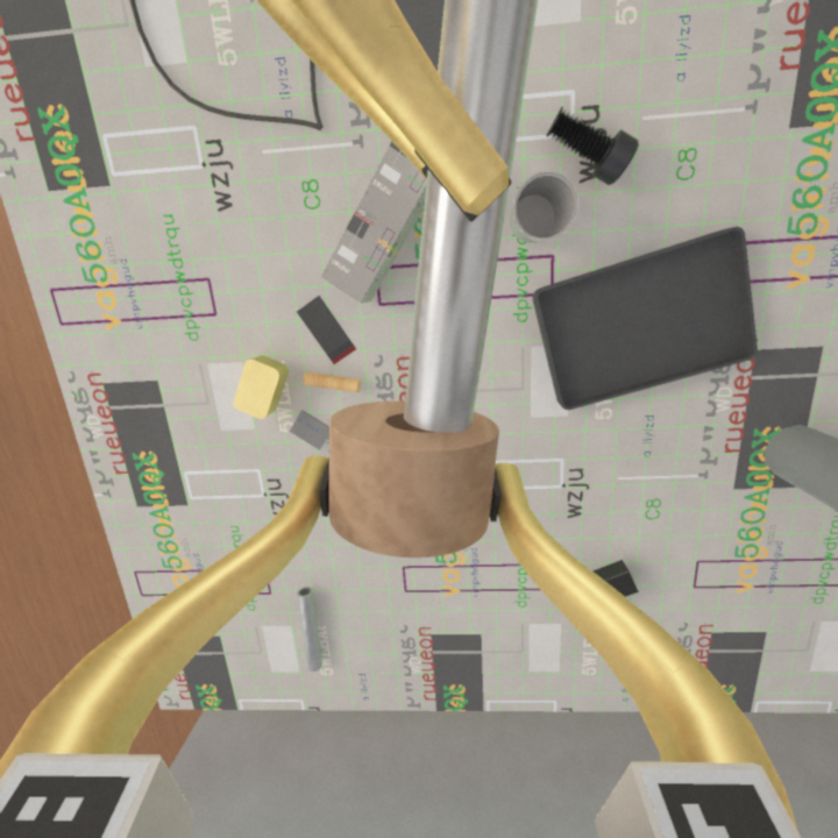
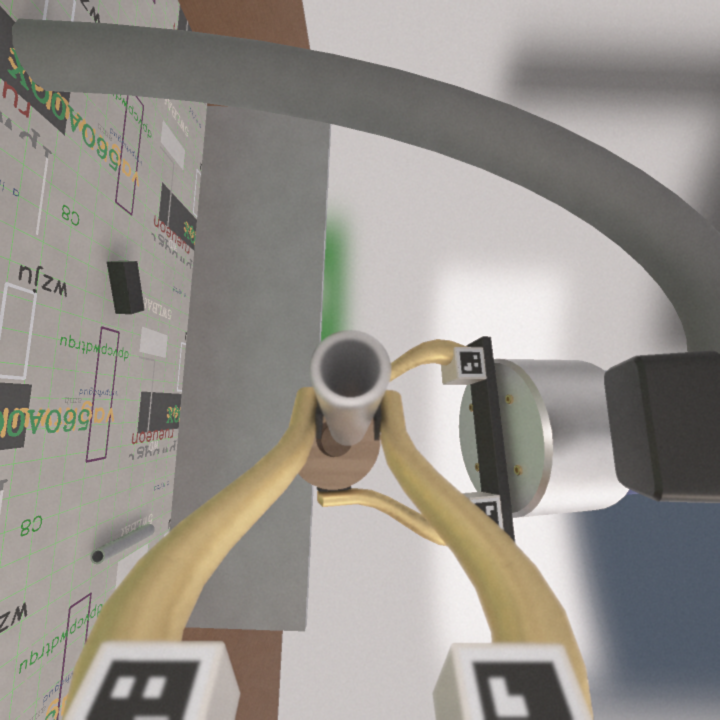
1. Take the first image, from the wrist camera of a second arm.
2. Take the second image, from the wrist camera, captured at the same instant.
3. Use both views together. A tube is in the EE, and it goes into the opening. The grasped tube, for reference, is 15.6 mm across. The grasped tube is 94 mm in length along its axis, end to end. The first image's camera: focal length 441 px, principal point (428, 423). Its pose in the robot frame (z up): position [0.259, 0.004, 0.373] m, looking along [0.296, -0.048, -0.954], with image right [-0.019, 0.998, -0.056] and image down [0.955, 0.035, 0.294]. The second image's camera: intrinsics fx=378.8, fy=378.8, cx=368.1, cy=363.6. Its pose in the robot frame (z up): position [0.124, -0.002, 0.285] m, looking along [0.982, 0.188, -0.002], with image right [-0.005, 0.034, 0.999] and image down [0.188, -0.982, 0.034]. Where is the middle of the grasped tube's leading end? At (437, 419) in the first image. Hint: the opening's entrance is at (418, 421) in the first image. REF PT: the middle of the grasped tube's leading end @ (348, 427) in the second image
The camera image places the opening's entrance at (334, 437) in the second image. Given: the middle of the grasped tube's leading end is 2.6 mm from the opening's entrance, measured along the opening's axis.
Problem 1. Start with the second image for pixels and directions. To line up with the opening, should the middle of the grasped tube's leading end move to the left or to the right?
left

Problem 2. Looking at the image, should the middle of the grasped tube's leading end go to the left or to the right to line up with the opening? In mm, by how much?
5.9 mm left
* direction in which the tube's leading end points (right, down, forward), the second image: [-0.06, 0.28, 0.96]
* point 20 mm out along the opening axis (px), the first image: (424, 338)
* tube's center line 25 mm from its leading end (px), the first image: (452, 306)
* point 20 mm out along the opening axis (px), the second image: (329, 435)

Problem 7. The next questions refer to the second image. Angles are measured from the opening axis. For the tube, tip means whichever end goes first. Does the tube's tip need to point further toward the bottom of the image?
No

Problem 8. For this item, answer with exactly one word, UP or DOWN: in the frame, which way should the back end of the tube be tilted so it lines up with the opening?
DOWN

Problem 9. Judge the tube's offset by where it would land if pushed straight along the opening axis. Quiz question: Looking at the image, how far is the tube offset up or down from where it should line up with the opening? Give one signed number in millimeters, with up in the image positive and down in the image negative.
+4.4 mm
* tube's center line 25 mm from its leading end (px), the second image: (348, 418)
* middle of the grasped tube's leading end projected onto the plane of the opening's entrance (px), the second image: (348, 427)

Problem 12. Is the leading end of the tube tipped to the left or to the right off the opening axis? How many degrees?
3.6° left

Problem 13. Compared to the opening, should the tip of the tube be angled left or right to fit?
Right.
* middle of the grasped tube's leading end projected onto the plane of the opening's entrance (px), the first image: (437, 430)

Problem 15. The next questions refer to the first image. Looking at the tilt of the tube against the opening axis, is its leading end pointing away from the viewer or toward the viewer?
away

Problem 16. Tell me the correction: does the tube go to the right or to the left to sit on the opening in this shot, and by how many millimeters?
To the left, 4.4 millimeters
